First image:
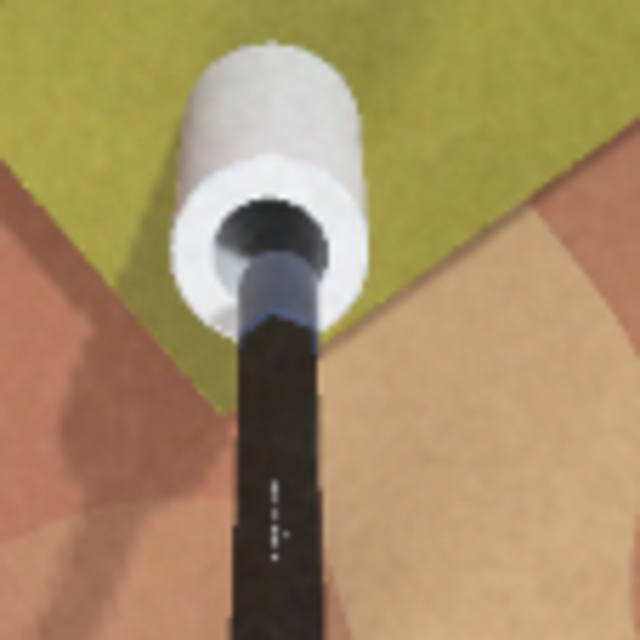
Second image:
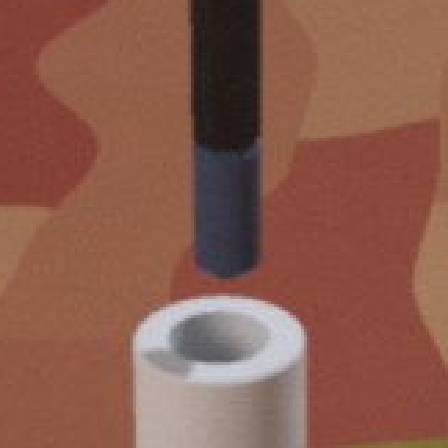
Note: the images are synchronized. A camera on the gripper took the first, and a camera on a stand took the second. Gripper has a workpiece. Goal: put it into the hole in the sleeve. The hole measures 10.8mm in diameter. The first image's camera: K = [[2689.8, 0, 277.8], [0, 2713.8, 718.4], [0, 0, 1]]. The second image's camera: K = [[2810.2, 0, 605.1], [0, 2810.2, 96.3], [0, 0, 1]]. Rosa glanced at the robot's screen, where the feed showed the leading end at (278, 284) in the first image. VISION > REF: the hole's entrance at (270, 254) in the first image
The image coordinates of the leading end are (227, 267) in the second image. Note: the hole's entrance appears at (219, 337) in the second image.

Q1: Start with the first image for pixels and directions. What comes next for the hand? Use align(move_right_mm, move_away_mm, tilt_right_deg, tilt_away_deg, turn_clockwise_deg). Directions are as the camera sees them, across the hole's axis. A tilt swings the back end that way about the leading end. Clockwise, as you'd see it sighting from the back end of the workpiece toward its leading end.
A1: align(-0.8, 0.6, 0, 0, 0)
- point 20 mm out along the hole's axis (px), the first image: (269, 343)
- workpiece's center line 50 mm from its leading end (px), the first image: (278, 548)
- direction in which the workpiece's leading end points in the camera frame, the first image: [0.00, -0.52, 0.86]
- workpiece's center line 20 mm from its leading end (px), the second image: (226, 94)
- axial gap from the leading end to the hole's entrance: 8.4 mm
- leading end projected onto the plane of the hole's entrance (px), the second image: (228, 336)
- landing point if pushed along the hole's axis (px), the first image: (278, 248)
